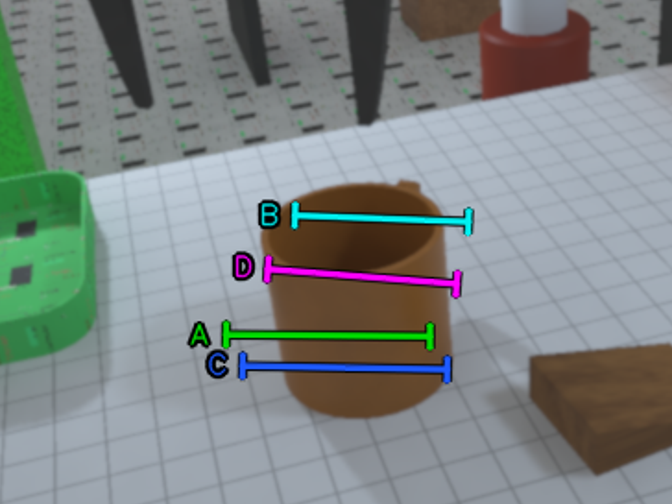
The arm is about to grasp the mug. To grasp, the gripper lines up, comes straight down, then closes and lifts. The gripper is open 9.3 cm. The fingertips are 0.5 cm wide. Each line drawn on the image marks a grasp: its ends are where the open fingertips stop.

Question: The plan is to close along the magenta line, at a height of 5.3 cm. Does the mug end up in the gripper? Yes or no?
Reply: Yes
